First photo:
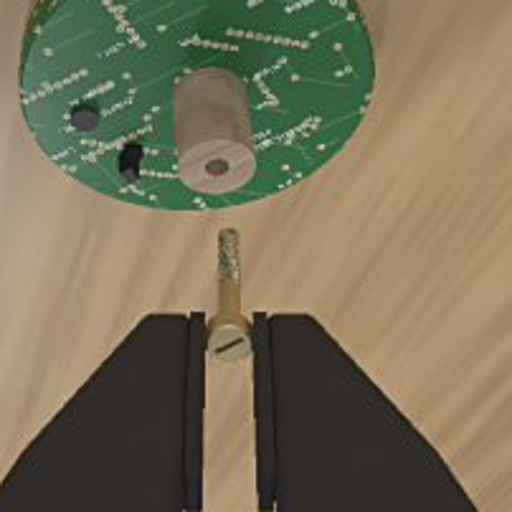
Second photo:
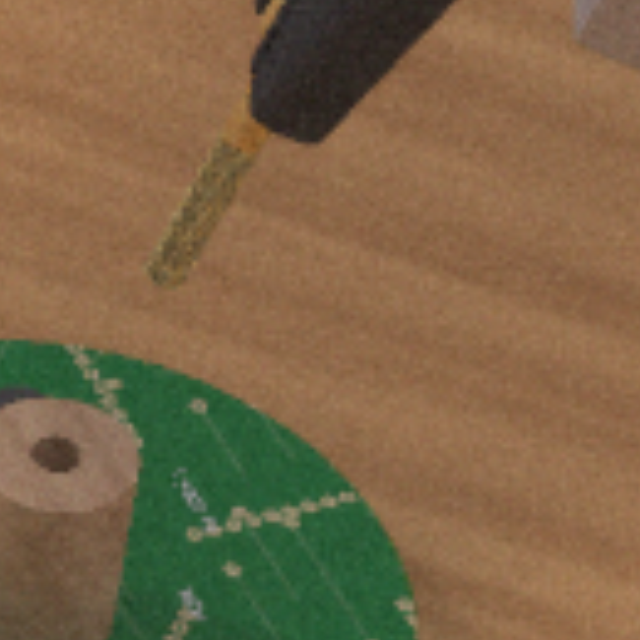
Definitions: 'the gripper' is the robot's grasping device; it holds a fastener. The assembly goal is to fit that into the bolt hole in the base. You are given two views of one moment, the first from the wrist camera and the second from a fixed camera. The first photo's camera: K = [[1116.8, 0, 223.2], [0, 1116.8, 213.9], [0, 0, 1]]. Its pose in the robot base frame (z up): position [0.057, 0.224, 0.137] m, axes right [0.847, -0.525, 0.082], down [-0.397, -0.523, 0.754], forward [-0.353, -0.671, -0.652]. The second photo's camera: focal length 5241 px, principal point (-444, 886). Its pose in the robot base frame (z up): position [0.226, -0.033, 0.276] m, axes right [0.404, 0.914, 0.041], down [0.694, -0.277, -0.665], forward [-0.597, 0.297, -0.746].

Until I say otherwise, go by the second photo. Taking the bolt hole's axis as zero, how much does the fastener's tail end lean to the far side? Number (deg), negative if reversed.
5

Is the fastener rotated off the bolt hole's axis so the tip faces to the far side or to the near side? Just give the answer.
Near side

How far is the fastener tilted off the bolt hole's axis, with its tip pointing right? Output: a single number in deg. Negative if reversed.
-17
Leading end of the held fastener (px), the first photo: (228, 235)
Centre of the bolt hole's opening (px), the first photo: (217, 167)
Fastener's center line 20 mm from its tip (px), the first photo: (228, 325)
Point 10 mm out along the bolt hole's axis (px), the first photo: (222, 218)
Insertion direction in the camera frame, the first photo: [-0.08, -0.75, 0.65]
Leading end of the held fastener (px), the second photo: (161, 276)
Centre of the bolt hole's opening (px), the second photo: (56, 454)
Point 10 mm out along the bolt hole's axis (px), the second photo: (72, 348)
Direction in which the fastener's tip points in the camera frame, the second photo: [-0.35, 0.65, 0.68]
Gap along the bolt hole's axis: 1.76 cm
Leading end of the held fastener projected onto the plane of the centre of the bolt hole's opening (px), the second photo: (130, 465)
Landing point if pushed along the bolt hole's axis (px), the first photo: (218, 142)
